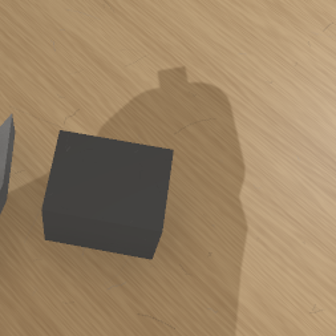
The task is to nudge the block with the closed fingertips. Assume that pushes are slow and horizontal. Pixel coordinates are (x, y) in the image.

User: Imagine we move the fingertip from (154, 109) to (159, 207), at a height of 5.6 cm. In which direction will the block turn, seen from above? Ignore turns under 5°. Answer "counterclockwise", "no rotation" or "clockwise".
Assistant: clockwise
